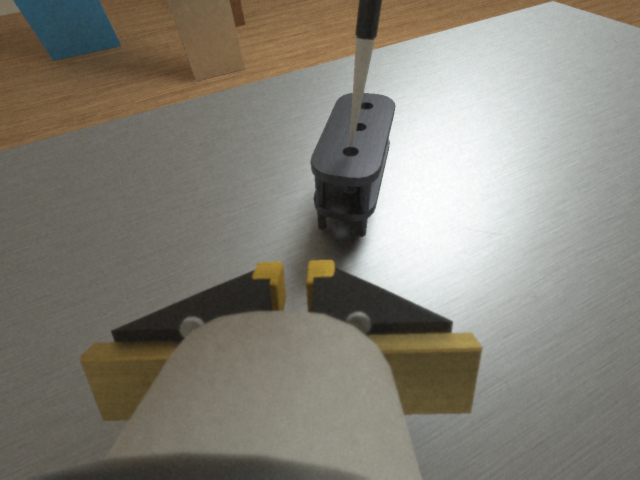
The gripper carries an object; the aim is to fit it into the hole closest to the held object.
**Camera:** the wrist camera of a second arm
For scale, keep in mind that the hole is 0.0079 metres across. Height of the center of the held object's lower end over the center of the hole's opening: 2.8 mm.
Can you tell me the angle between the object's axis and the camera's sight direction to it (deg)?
68.5°
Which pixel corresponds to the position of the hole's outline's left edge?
[342, 151]
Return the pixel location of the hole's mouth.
[350, 151]
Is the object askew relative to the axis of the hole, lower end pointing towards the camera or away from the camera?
Towards
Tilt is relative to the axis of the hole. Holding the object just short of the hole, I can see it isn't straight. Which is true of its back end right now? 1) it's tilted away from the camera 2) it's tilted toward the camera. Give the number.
1
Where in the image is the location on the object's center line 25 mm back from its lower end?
[358, 89]
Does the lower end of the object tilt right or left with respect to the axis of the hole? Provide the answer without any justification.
Left
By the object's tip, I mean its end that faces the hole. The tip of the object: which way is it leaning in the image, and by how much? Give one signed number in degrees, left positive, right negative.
5.4°
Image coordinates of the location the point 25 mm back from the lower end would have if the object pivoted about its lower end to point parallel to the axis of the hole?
[352, 94]
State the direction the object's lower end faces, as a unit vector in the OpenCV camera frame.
[-0.06, 0.78, 0.63]
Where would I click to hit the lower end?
[350, 146]
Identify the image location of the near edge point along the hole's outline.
[350, 156]
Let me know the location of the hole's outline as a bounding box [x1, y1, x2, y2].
[342, 146, 358, 156]
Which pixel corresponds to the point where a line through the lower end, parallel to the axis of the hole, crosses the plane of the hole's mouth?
[350, 151]
